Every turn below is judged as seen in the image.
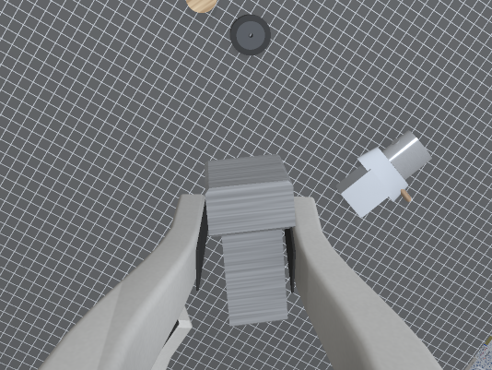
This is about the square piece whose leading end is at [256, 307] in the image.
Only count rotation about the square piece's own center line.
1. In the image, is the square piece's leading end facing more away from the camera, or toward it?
Away
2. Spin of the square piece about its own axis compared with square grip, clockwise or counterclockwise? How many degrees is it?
6° counterclockwise
